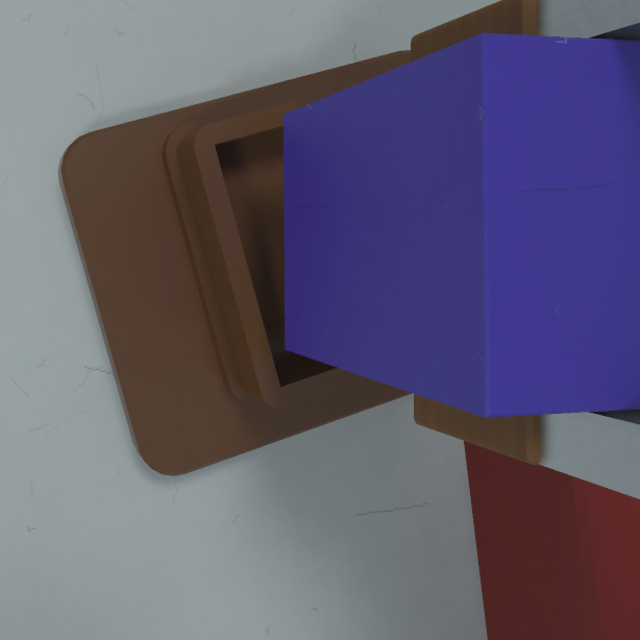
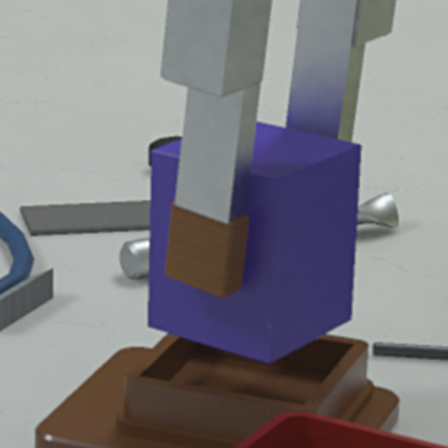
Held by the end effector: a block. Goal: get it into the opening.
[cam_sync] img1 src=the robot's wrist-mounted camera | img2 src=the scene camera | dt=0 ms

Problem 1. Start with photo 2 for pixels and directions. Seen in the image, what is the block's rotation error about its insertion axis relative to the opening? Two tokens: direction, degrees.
clockwise 16
